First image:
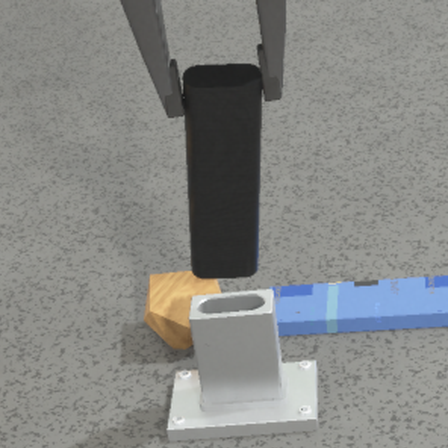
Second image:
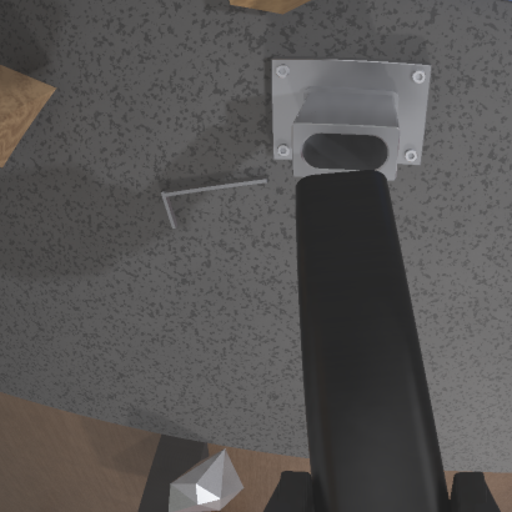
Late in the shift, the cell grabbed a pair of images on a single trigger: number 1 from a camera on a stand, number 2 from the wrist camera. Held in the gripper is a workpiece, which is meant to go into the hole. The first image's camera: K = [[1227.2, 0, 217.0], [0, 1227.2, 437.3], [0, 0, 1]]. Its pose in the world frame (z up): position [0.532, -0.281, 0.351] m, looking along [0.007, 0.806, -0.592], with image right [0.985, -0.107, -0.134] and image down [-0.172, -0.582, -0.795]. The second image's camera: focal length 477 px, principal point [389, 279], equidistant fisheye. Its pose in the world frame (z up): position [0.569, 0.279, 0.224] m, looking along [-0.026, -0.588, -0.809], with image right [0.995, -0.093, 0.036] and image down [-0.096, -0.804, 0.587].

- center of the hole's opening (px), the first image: [231, 303]
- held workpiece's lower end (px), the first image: [224, 267]
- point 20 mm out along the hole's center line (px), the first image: [225, 266]
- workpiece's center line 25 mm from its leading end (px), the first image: [224, 229]
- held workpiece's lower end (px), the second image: [341, 186]
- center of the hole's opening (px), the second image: [344, 152]
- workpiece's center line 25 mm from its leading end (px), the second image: [348, 245]
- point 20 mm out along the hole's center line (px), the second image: [341, 174]
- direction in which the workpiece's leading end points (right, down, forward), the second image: [-0.14, -0.82, 0.55]
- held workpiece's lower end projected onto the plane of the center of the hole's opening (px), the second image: [344, 162]
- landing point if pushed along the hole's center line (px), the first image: [230, 307]
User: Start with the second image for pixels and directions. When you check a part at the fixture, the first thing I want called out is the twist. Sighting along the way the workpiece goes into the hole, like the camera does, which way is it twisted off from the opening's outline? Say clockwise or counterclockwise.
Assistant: counterclockwise
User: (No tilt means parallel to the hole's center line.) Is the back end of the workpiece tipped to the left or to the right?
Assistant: right
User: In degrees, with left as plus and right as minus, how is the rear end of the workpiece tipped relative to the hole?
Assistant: -9°
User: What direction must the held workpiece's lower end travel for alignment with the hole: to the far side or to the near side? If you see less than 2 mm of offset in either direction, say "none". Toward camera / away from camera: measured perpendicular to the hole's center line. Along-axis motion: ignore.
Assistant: near side
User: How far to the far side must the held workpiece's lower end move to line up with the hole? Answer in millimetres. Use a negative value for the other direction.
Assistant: -3.8
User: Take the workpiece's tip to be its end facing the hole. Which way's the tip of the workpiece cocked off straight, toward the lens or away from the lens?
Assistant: Toward
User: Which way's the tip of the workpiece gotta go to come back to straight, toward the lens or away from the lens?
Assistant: Away
